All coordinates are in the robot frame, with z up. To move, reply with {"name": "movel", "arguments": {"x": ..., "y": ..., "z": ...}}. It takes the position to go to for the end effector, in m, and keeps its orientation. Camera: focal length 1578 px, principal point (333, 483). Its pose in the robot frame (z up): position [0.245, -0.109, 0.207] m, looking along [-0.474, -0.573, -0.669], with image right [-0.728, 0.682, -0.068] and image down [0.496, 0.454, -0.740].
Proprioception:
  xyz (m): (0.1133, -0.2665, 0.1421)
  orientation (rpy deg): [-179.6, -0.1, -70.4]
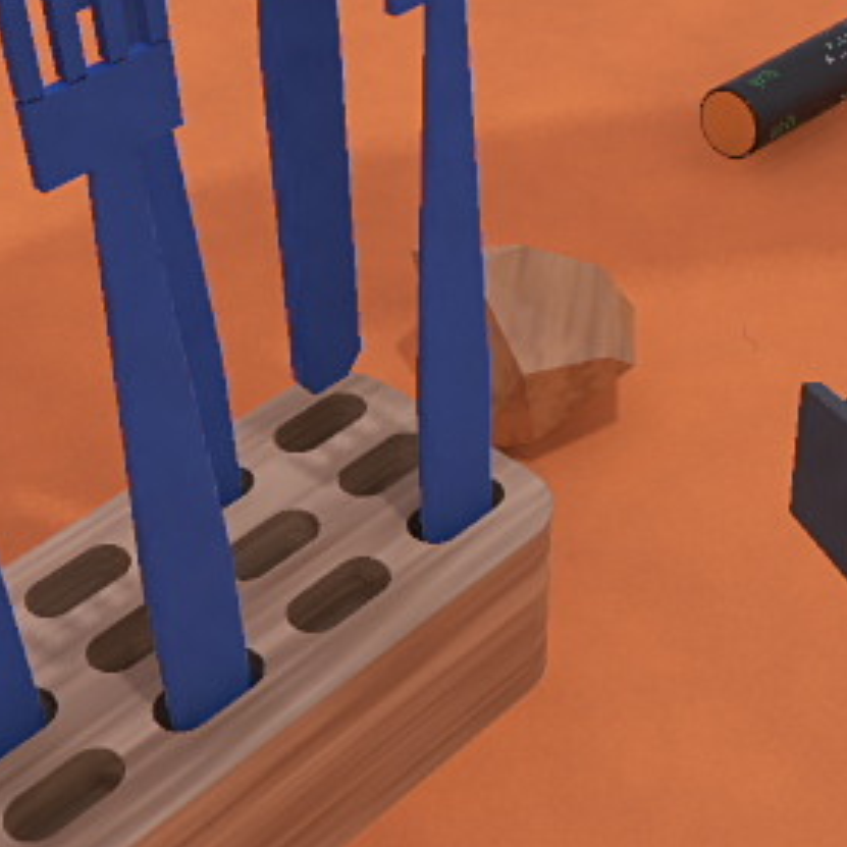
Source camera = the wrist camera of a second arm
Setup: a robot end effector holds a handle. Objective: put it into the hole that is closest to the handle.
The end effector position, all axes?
(0.1133, -0.2665, 0.1421)

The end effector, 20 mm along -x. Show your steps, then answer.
Now at (0.1133, -0.2665, 0.1421)
Move by (-0.0200, 0.0000, 0.0000)
x: 0.1133 - 0.0200 = 0.0933
y: -0.2665 + 0.0000 = -0.2665
z: 0.1421 + 0.0000 = 0.1421
Final answer: {"name": "movel", "arguments": {"x": 0.0933, "y": -0.2665, "z": 0.1421}}

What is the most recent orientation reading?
[-179.6, -0.1, -70.4]

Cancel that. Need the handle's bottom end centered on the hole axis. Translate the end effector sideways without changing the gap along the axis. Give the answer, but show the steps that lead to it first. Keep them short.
Now at (0.1133, -0.2665, 0.1421)
Move by (0.0013, -0.0016, 0.0000)
x: 0.1133 + 0.0013 = 0.1146
y: -0.2665 - 0.0016 = -0.2681
z: 0.1421 + 0.0000 = 0.1421
Final answer: {"name": "movel", "arguments": {"x": 0.1146, "y": -0.2681, "z": 0.1421}}
